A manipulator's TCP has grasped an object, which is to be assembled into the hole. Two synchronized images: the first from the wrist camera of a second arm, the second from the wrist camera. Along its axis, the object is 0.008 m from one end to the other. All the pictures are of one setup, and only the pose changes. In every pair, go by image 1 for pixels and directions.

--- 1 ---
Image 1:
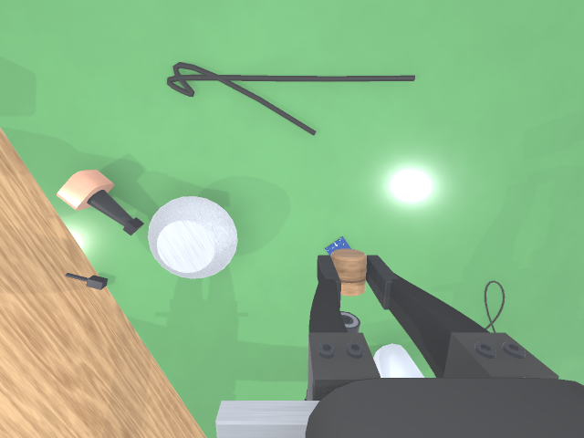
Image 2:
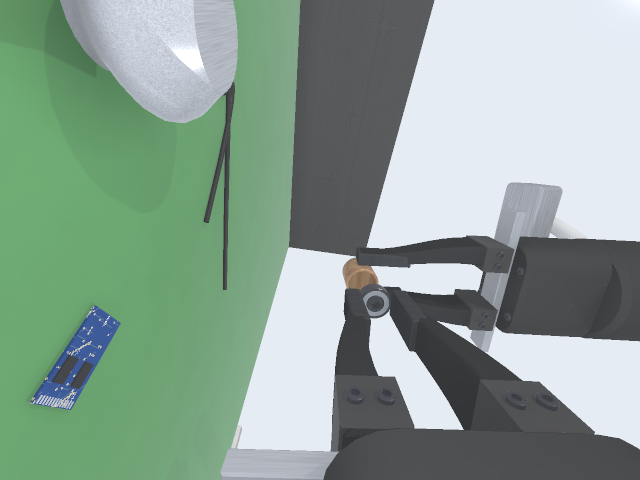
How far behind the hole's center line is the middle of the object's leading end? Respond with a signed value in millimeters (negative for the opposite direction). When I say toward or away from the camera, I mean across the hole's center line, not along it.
-2.5

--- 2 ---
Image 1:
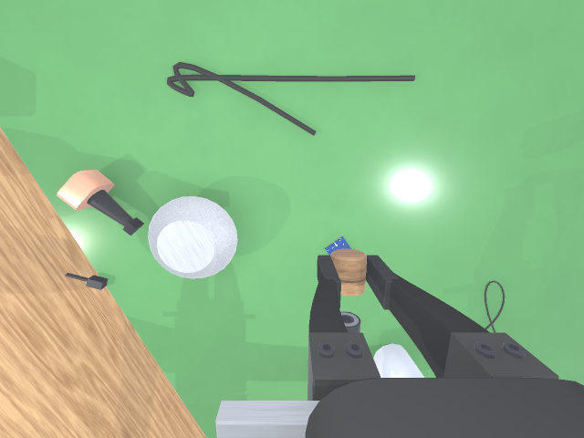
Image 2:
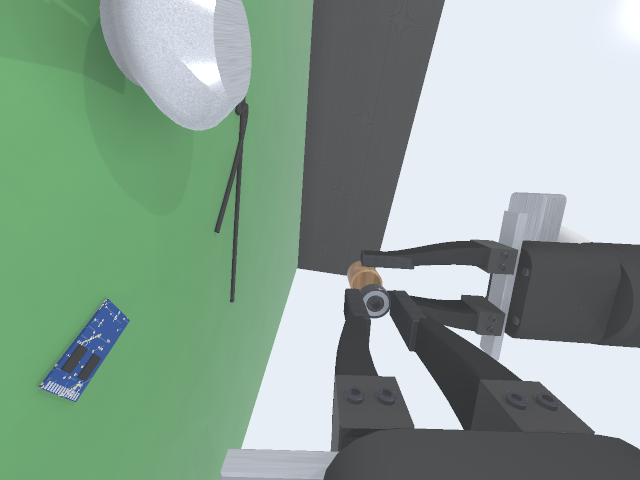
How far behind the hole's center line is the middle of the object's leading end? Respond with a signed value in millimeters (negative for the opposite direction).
0.0

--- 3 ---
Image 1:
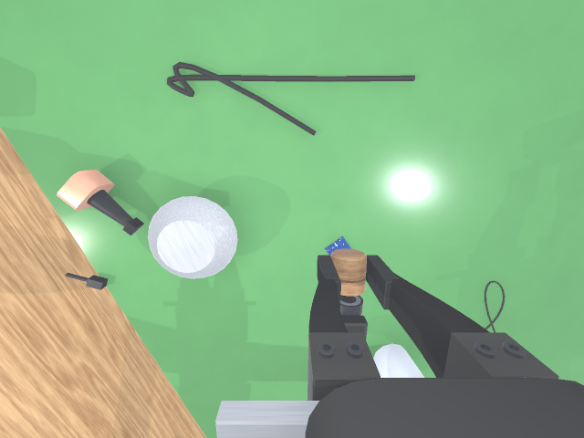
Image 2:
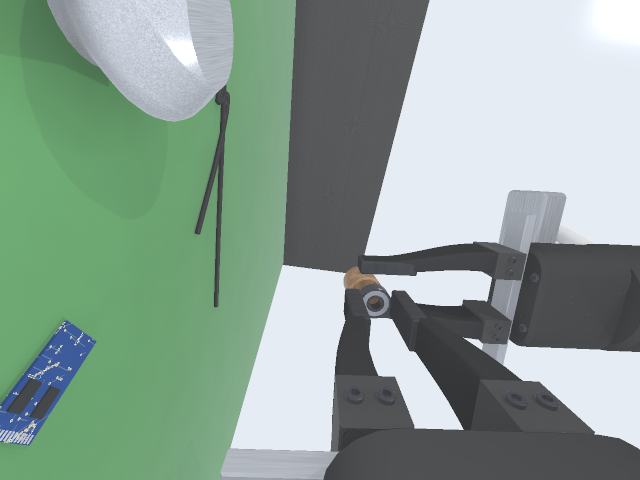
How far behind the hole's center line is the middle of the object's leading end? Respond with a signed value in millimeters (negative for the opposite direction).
-2.8

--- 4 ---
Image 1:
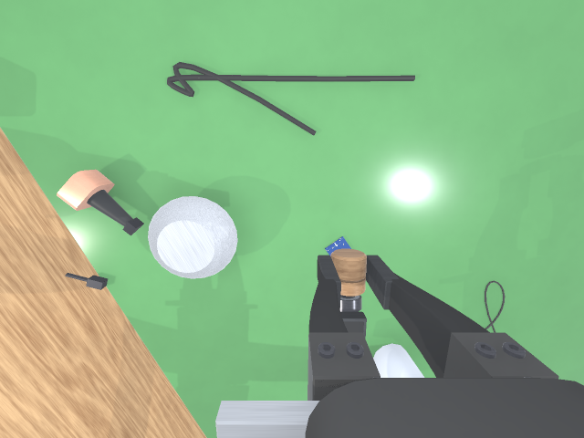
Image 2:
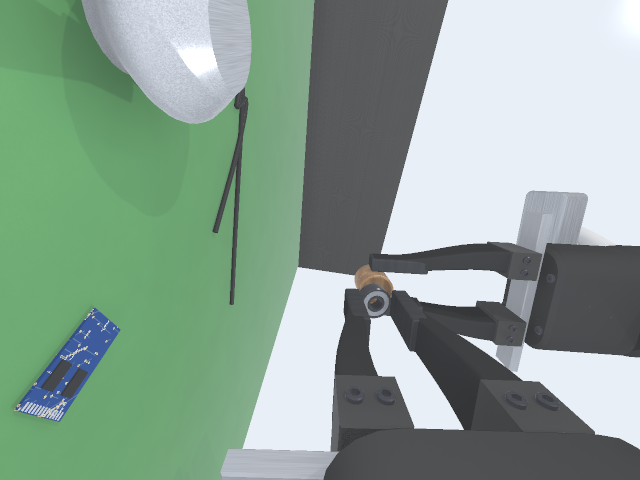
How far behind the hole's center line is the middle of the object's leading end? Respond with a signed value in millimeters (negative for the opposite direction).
+4.6
